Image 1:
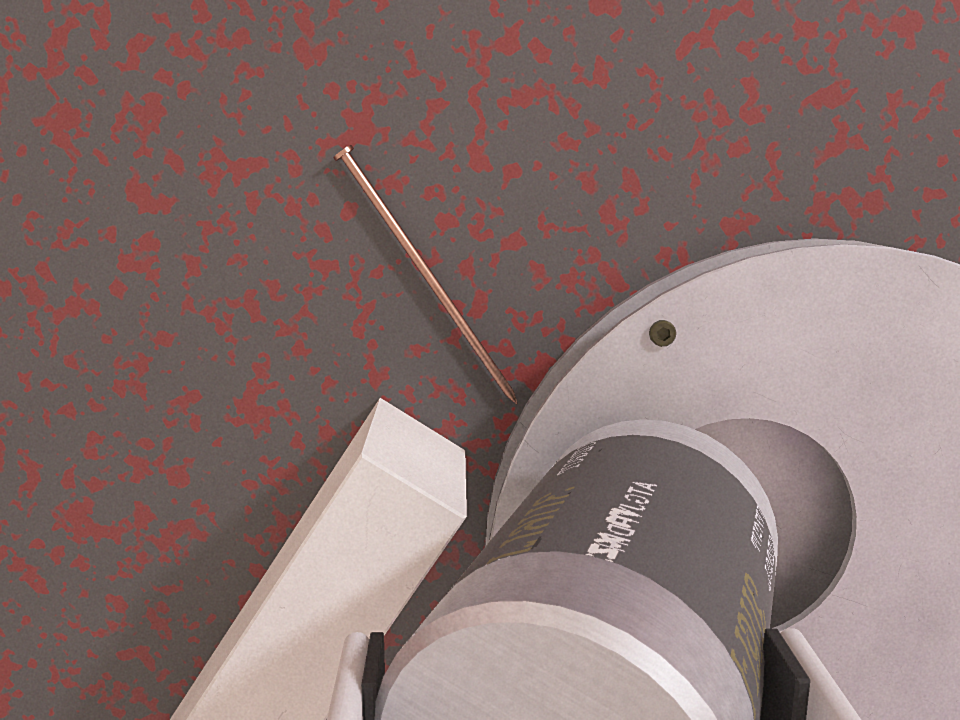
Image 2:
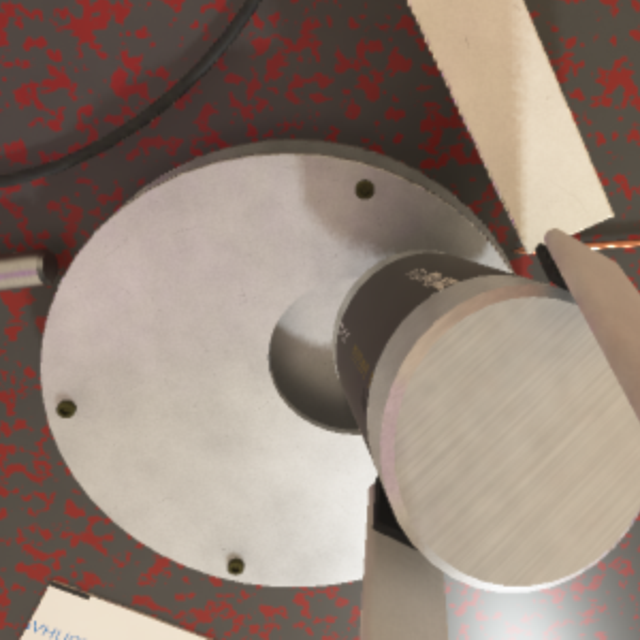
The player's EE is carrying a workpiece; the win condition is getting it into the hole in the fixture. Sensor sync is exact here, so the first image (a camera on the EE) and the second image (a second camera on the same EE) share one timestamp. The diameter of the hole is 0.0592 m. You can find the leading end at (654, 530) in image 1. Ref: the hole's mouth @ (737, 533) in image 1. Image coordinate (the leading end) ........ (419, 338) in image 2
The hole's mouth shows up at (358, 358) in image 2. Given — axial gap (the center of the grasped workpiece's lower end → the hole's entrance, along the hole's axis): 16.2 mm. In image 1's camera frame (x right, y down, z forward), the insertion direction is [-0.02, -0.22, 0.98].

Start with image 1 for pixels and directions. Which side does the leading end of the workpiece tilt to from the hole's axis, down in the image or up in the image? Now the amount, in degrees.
1° up

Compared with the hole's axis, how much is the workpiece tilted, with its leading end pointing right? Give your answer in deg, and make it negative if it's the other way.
22

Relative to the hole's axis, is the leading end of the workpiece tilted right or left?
right

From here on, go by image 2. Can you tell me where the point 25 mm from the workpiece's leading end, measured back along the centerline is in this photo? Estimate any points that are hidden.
(440, 357)

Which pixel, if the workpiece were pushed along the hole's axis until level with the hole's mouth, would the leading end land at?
(417, 311)

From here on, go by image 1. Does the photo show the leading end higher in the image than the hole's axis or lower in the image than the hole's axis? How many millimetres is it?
8.0 mm higher

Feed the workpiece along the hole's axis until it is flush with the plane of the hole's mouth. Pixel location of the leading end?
(639, 503)

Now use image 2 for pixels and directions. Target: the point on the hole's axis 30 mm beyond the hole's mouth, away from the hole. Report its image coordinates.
(354, 417)

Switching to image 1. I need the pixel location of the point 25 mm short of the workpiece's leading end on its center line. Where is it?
(632, 579)

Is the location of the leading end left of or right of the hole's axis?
left

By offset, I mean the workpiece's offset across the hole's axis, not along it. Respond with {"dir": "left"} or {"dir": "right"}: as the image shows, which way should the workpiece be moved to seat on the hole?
{"dir": "right"}

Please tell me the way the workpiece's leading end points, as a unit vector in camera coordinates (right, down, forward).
[0.35, -0.23, 0.91]

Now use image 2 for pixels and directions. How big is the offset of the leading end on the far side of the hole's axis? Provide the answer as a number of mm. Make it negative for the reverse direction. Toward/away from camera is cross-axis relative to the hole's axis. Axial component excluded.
-16.9

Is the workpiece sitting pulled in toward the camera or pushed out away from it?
Pulled in toward the camera, 16.9 mm.

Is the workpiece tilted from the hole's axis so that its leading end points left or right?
left

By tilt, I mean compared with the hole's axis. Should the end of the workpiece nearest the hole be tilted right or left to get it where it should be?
right
